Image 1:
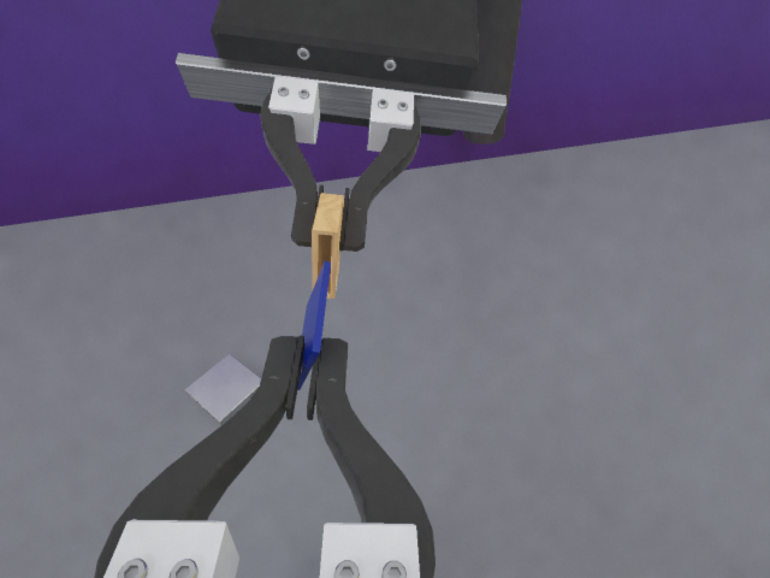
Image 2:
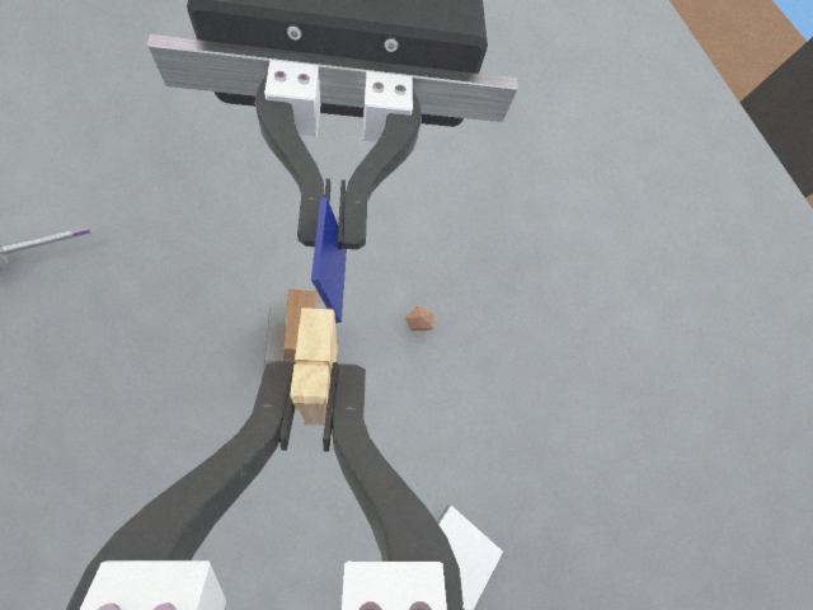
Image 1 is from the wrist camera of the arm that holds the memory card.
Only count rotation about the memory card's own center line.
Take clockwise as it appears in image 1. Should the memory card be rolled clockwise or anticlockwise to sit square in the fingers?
anticlockwise
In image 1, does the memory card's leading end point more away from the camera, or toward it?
away
